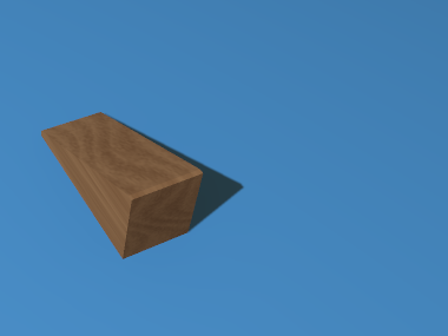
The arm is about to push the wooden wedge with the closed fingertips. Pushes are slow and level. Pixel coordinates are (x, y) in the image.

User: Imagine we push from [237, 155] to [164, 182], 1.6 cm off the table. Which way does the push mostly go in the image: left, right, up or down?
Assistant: left

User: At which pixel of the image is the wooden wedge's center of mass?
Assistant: [125, 178]

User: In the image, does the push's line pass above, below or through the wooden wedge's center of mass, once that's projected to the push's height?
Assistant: Below it

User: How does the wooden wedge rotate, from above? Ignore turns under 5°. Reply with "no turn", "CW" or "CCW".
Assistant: CW
